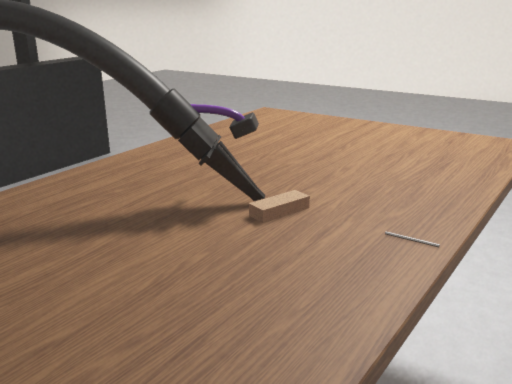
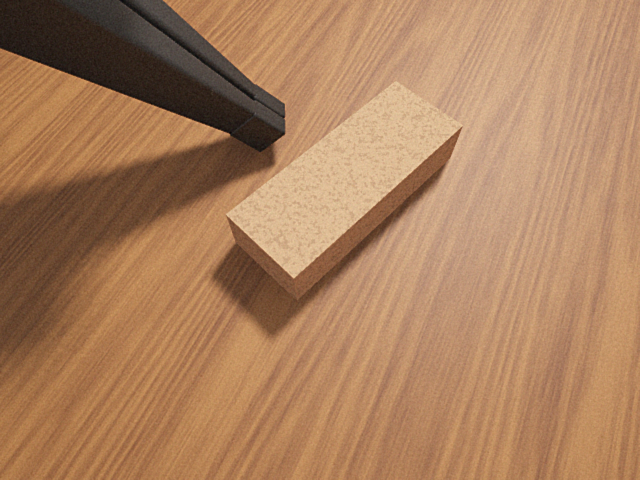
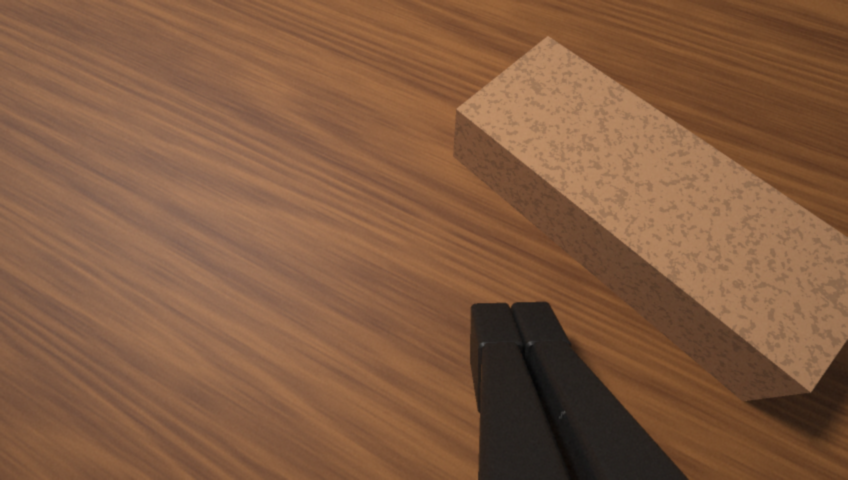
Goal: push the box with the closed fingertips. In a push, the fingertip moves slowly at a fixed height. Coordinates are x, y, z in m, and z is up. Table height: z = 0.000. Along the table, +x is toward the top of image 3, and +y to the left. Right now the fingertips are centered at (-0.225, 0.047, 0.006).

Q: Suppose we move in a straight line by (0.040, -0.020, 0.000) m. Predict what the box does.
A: It slides, and turns clockwise by about 25° (seen from above).

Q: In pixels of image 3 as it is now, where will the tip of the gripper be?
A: (569, 190)

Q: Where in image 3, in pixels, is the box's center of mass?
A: (637, 203)
